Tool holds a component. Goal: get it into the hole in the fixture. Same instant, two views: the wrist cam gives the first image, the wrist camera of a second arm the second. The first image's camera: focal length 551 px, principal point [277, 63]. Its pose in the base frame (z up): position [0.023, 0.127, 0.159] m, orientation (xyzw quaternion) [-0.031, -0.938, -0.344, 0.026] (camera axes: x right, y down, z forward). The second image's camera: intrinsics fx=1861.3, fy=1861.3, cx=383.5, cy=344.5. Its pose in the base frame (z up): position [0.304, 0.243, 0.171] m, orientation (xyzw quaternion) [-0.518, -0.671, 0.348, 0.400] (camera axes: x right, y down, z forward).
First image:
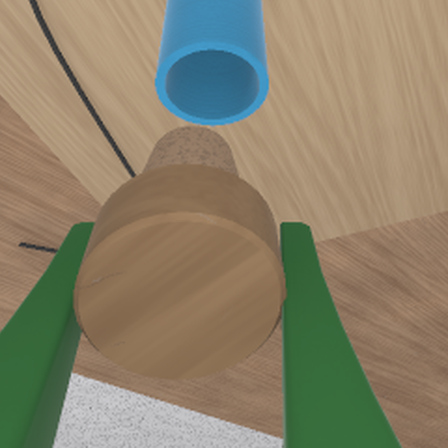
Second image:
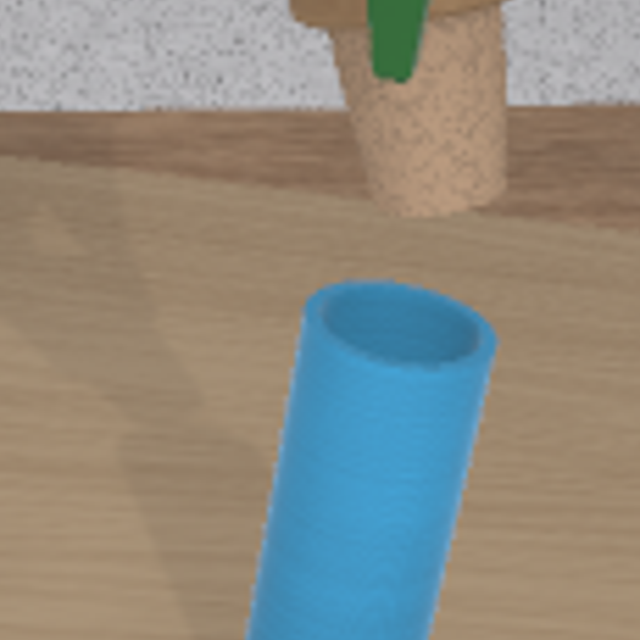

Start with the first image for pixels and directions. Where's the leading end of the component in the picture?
[192, 162]
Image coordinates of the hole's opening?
[212, 86]
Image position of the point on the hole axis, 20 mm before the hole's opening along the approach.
[211, 140]
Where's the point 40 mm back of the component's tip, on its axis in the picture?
[183, 278]
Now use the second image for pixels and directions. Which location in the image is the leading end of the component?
[440, 195]
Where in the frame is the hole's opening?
[401, 324]
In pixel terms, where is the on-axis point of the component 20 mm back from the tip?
[421, 65]
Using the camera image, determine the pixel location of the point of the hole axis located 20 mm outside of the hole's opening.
[424, 209]
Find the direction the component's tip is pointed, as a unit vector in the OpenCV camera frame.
[0.15, 0.93, 0.34]
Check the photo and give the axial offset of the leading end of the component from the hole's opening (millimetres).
24.7 mm
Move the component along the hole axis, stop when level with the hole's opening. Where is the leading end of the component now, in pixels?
[410, 339]
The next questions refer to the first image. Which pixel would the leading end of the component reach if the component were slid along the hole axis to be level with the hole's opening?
[196, 93]
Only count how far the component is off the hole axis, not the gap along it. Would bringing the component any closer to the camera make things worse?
No
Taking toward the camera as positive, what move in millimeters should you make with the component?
3.0 mm
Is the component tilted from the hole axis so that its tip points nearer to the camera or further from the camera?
further
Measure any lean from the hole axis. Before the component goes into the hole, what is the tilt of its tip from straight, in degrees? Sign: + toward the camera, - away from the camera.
-20°
